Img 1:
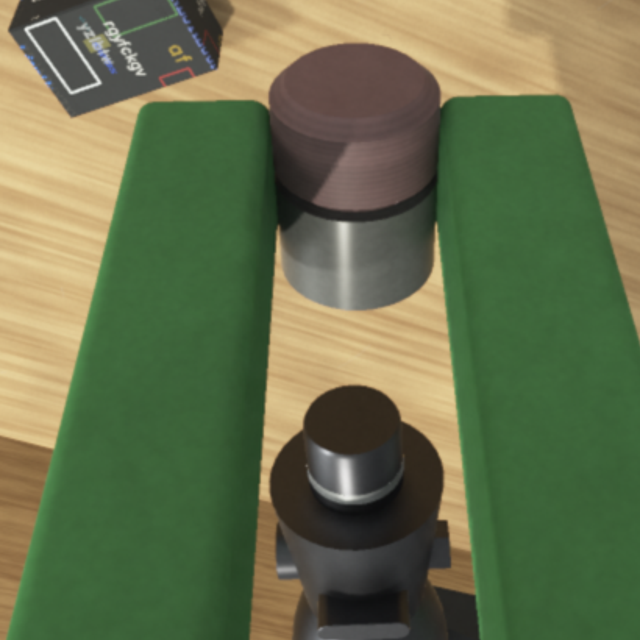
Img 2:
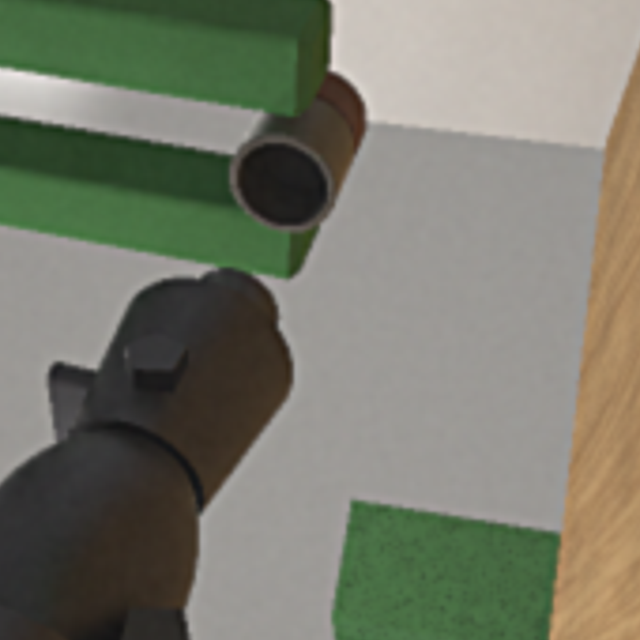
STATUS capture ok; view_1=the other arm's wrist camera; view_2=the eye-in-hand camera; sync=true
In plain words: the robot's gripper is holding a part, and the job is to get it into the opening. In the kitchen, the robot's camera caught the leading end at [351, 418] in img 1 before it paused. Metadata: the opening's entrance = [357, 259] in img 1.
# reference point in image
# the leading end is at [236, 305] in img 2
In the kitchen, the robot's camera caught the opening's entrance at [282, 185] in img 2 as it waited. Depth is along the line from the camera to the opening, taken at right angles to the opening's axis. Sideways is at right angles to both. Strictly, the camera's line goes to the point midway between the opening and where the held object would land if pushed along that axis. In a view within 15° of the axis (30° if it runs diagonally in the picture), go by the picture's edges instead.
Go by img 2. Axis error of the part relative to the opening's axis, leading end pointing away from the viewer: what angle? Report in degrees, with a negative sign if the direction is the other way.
1
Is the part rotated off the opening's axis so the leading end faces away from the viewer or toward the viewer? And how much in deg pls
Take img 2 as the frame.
Away, 1°
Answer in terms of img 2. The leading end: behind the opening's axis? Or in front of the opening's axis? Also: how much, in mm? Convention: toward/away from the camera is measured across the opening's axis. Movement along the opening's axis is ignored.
Behind, 0.6 mm
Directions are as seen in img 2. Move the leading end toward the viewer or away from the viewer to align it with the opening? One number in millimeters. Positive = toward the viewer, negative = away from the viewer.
0.6
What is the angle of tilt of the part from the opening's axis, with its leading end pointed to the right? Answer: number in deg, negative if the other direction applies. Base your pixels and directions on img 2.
3
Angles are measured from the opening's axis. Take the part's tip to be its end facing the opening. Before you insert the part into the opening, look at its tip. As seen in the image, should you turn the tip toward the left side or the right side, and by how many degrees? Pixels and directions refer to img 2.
The left side, 3 degrees
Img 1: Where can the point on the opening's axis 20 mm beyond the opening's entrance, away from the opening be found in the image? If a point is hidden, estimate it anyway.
[360, 380]
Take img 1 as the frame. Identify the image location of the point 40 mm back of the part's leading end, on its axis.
[366, 600]
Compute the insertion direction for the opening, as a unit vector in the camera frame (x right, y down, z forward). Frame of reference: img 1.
[-0.01, -0.77, -0.63]
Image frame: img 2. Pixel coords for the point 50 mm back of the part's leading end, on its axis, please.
[78, 567]
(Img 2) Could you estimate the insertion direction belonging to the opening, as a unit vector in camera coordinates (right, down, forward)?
[0.27, -0.69, 0.67]
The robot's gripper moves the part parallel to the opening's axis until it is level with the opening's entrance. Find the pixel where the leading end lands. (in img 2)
[291, 194]
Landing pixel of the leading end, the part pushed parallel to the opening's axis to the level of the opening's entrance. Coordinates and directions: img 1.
[347, 251]
